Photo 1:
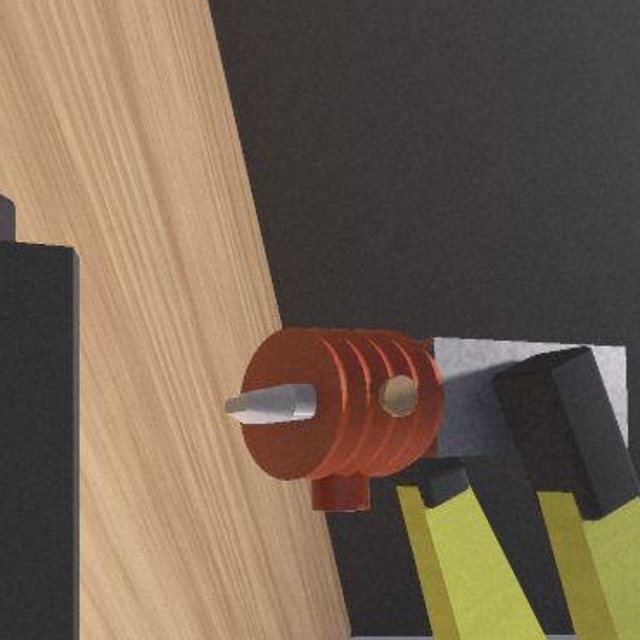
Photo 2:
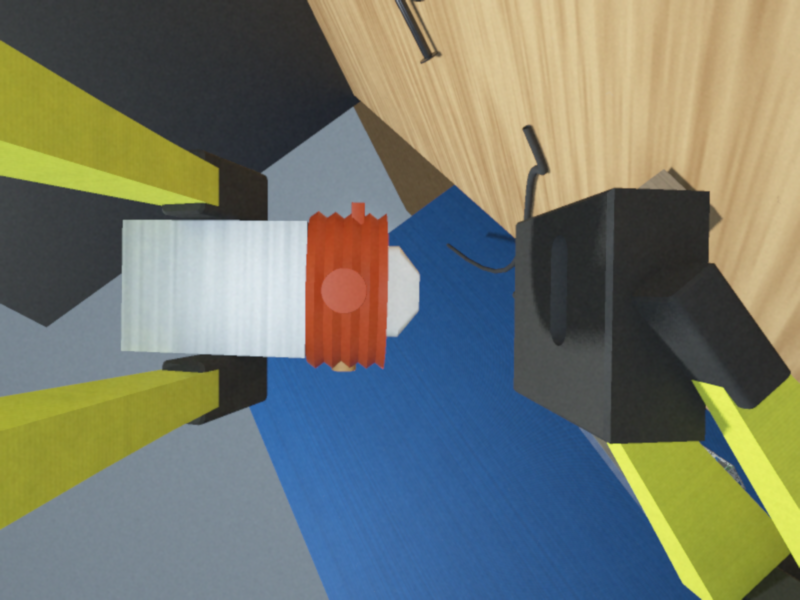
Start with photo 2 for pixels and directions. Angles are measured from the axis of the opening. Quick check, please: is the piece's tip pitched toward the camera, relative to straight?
Yes

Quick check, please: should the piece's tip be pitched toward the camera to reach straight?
No

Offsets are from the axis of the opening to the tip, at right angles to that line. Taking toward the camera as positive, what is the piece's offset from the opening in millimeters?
-11 mm

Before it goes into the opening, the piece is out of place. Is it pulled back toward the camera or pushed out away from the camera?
Pushed out
